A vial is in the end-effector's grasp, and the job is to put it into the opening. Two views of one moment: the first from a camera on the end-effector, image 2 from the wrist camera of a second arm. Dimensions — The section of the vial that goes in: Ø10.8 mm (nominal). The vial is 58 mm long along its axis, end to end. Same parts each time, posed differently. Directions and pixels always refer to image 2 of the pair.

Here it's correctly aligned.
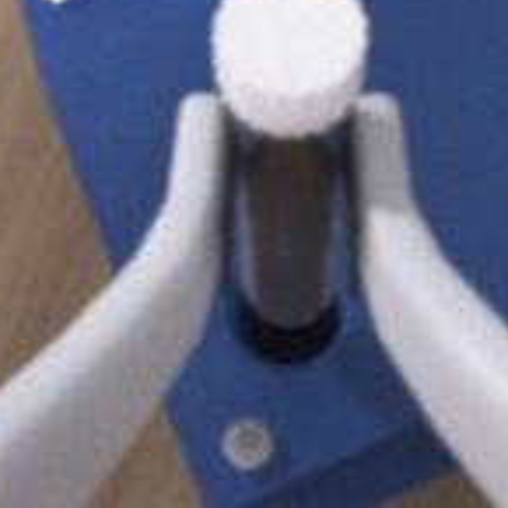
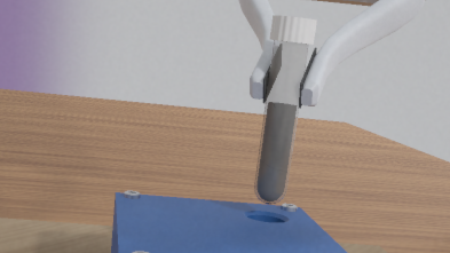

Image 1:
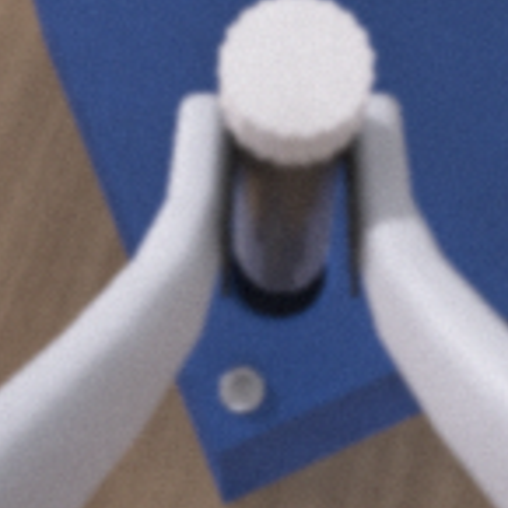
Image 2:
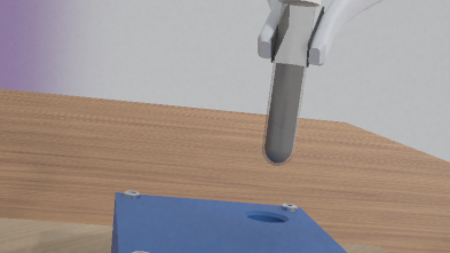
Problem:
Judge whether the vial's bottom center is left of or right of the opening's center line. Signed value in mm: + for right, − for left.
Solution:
1
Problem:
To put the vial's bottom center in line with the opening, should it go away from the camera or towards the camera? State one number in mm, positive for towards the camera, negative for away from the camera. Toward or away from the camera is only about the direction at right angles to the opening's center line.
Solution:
5
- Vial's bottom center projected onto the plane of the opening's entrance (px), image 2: (269,213)

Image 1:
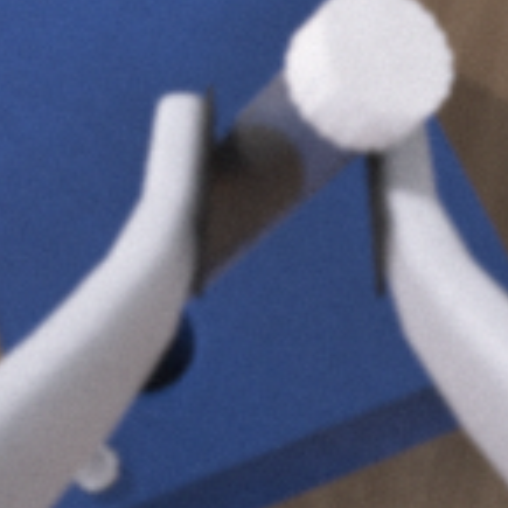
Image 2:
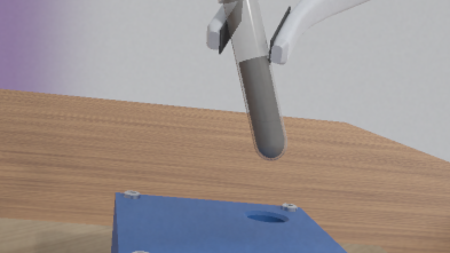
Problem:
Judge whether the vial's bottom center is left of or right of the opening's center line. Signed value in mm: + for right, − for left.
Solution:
0
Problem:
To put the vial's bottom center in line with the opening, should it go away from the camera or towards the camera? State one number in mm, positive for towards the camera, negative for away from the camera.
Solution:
0
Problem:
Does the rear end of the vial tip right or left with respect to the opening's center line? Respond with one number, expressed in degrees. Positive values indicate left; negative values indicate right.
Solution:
20
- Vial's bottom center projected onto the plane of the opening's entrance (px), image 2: (266,216)

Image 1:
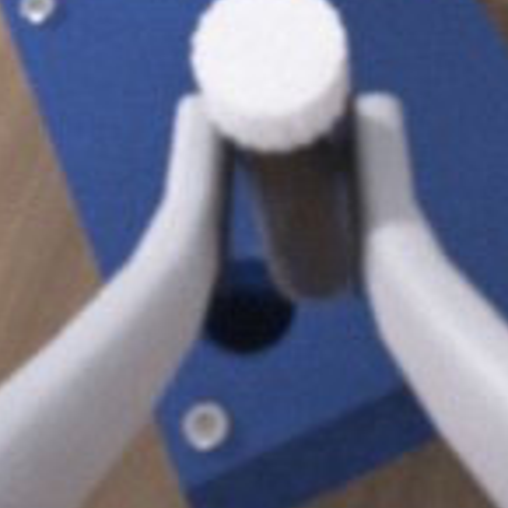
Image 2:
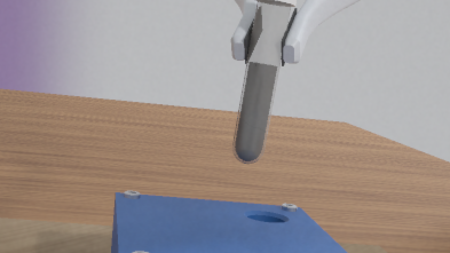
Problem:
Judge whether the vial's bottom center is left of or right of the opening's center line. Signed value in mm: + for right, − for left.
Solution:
-9
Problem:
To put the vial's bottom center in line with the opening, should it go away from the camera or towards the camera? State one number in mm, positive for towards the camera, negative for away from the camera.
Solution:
6
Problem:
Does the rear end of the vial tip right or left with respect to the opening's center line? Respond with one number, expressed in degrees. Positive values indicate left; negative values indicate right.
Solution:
-3
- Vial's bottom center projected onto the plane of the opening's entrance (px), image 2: (239,209)

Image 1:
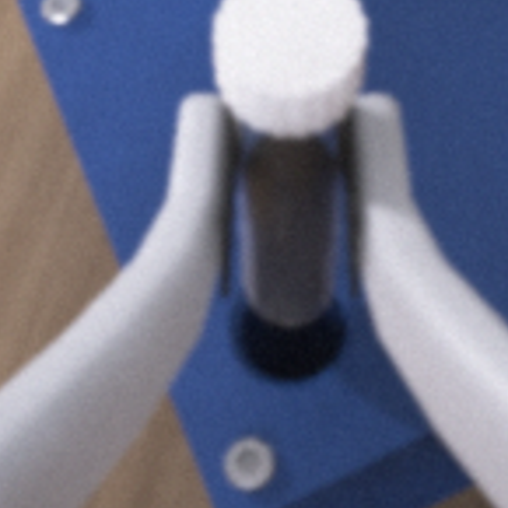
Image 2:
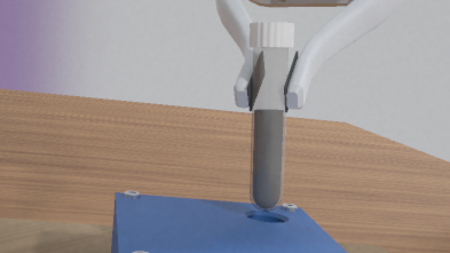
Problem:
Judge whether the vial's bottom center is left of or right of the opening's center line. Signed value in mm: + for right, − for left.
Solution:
0
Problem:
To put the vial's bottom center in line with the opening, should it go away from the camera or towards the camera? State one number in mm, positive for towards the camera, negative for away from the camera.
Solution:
-3
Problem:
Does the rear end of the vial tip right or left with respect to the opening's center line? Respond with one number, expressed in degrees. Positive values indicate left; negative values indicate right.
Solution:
6
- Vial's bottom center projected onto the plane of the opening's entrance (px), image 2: (264,218)

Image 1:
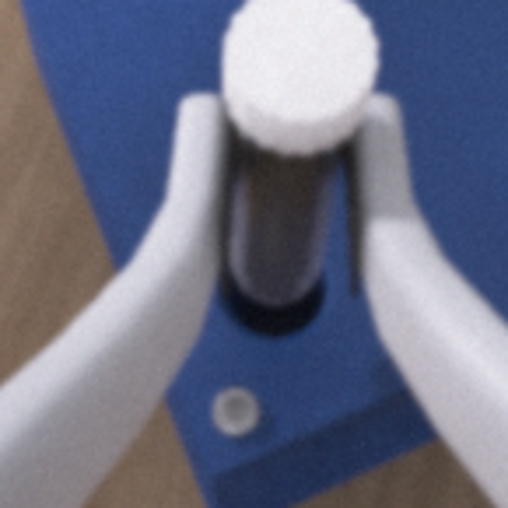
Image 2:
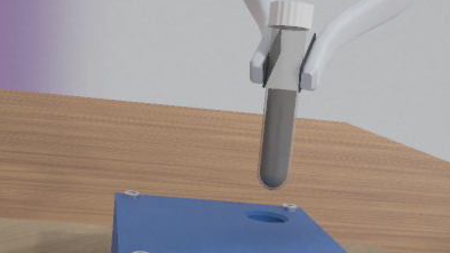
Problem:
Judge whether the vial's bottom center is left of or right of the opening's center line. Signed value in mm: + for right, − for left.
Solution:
0
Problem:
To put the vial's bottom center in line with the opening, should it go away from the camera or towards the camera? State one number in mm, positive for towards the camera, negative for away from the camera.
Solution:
2
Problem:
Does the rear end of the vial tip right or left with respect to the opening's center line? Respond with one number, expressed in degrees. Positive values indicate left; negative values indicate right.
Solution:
2
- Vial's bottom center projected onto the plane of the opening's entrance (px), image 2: (267,215)
